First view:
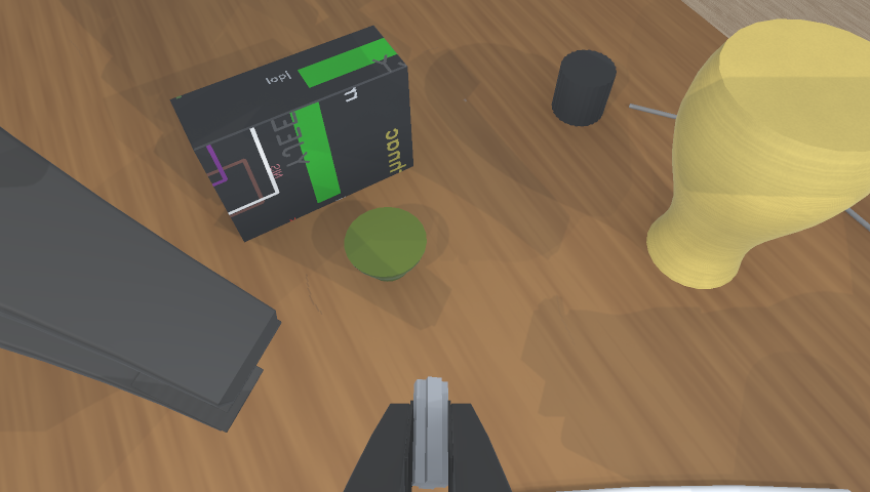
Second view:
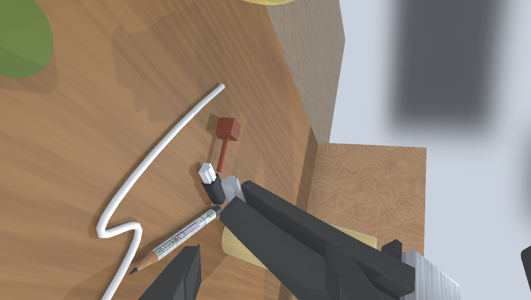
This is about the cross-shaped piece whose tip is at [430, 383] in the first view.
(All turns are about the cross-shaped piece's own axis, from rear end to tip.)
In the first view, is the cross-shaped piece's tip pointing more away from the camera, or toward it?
Away
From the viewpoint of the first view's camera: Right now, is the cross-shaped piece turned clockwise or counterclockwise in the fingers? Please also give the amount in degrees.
Clockwise, 15°
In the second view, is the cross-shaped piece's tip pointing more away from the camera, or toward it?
Toward
